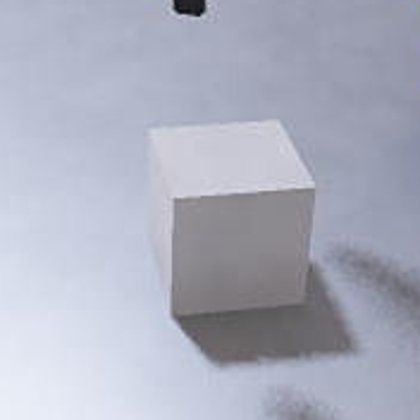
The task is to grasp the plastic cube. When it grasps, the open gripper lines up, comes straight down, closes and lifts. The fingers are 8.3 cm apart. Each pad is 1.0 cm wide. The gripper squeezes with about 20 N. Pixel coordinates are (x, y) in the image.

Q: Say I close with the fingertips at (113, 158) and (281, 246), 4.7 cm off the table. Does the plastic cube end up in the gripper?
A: No.
